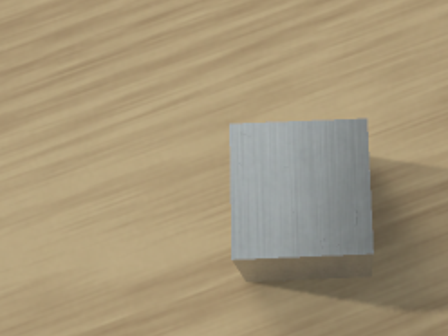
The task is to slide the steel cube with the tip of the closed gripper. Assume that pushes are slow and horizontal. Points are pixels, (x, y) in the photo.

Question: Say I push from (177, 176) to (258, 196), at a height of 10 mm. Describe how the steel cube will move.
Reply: It slides along with almost no turn.
